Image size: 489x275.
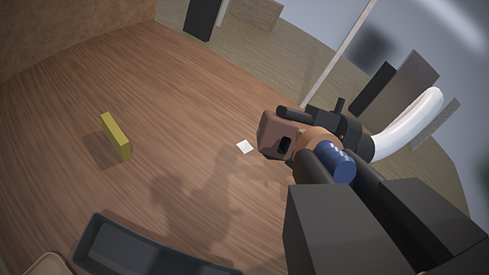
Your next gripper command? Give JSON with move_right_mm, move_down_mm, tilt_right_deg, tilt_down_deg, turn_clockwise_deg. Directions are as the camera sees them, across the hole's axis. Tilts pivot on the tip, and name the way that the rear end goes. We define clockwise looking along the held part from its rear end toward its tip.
{"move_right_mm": -8.6, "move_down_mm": 14.9, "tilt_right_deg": -1, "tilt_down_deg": 0, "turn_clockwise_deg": 17}
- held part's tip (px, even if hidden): (301, 139)
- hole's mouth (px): (284, 145)
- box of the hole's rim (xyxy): [276, 135, 292, 155]
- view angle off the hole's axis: 20 degrees
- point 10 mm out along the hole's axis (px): (285, 148)
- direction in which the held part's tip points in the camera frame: [0.01, -0.27, 0.96]
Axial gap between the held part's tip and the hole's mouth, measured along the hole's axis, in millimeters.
Hard to tell at this size: about 16 to 37 mm. A closer look would help.
